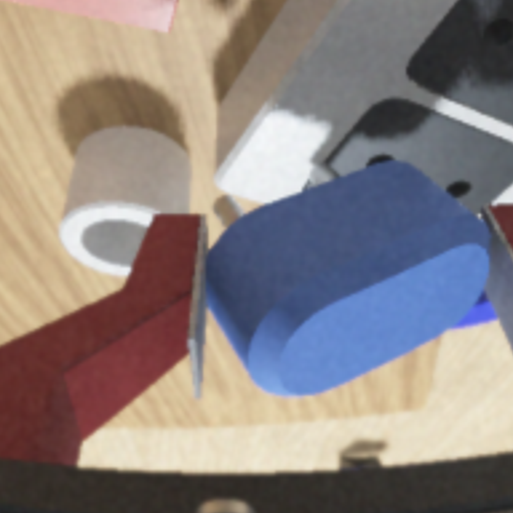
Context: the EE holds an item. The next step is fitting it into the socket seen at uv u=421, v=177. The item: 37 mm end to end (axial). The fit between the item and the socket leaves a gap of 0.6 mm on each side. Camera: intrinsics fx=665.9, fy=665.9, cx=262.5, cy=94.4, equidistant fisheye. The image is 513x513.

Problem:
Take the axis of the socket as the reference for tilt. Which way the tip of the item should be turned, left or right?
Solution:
It should be turned to the right.
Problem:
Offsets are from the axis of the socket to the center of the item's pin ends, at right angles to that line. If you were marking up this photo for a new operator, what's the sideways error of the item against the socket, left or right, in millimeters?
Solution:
Left, 27.6 mm
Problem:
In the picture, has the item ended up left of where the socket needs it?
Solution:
Yes
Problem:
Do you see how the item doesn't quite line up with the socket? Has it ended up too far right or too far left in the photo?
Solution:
It's ended up too far left.
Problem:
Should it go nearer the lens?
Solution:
No
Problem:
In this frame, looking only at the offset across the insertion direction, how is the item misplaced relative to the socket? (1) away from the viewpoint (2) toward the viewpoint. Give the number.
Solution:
2
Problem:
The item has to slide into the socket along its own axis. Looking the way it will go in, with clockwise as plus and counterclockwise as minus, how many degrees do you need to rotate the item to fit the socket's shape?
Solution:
+27.0°
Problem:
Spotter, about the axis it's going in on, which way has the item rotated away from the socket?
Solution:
Counterclockwise
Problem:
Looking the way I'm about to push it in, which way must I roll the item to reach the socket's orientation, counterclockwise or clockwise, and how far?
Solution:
Clockwise, 27.0°.
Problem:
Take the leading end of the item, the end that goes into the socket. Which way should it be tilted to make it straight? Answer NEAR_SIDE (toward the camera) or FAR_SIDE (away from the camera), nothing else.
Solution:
NEAR_SIDE
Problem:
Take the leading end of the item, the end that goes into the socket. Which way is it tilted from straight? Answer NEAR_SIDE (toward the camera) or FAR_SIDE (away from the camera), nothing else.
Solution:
FAR_SIDE
